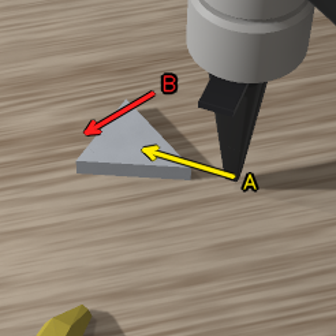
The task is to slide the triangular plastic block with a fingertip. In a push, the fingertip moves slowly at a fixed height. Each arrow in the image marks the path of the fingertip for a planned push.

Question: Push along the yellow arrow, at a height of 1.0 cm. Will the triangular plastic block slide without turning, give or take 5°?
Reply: No.
